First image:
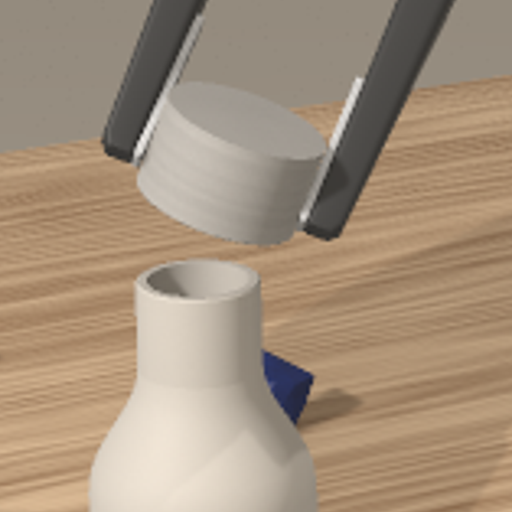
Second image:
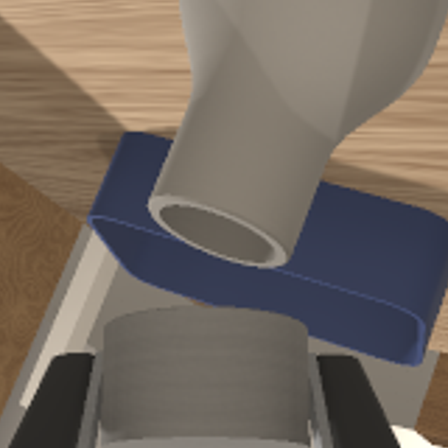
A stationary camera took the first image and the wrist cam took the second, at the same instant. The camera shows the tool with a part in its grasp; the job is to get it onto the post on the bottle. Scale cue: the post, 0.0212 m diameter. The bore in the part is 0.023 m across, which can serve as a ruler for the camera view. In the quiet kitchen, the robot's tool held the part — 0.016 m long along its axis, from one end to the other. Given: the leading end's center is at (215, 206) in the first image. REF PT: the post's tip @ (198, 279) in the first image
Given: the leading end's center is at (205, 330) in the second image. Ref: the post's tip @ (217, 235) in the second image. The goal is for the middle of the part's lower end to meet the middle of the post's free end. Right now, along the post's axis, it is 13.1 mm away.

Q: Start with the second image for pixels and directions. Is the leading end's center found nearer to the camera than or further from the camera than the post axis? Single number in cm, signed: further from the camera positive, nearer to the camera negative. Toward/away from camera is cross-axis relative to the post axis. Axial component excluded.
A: 0.02
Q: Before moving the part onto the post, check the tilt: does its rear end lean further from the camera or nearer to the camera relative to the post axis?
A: Nearer
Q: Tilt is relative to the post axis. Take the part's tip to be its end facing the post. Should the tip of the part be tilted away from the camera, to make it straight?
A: No
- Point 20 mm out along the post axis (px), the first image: (195, 165)
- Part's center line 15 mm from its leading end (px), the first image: (245, 126)
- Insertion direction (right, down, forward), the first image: [0.00, 0.97, 0.24]
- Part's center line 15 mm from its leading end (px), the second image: (205, 440)
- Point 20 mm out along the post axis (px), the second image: (164, 367)
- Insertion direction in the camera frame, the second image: [0.36, -0.91, 0.19]
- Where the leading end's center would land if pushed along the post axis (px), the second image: (239, 244)
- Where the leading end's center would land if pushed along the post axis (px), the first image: (216, 280)
